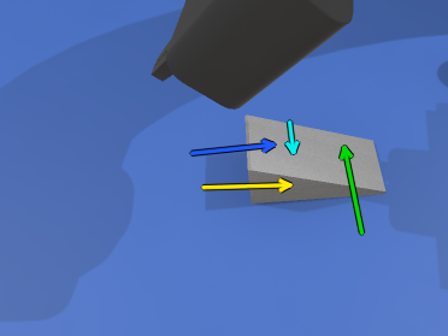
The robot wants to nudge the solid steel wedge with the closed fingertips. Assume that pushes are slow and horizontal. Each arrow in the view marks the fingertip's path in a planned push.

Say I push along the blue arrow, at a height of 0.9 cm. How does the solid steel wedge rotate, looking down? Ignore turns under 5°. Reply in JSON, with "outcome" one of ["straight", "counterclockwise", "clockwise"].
{"outcome": "clockwise"}
